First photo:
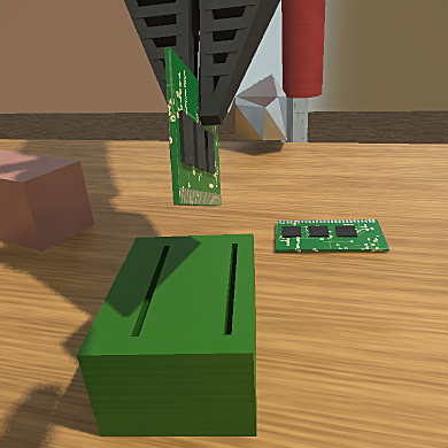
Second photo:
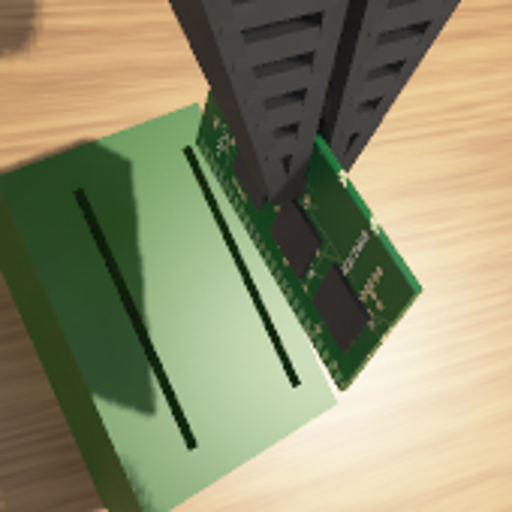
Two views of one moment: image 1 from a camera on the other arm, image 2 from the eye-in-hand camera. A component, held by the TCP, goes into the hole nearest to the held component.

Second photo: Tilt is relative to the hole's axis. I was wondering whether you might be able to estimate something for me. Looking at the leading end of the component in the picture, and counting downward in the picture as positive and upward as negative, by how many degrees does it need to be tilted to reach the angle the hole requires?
-22.4°

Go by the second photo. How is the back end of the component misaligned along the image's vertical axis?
Tilted up

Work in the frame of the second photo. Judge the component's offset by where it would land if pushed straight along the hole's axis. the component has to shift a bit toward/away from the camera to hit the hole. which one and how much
away, 7.2 mm

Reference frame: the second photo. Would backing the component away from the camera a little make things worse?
No

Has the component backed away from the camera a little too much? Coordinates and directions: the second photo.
No

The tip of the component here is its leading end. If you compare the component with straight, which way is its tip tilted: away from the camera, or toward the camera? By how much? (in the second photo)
Away from the camera, 1.9 degrees

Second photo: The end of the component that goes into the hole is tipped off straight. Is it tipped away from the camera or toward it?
away

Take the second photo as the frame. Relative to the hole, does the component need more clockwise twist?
No.

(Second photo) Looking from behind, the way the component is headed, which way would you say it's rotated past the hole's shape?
Clockwise.

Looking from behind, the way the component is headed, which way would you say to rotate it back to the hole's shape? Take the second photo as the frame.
Counterclockwise.
